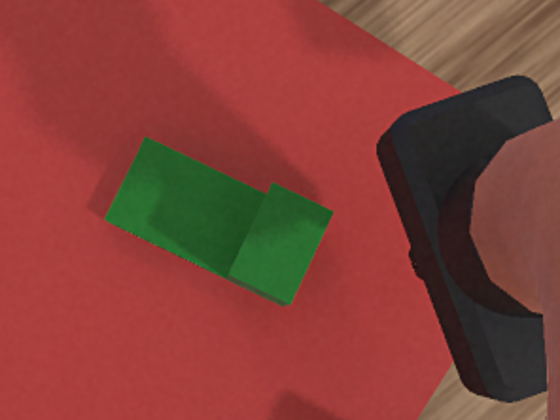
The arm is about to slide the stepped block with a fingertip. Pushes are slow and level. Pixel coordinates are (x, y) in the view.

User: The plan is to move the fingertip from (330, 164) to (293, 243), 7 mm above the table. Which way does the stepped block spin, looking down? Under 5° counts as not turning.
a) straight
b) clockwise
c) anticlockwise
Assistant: b
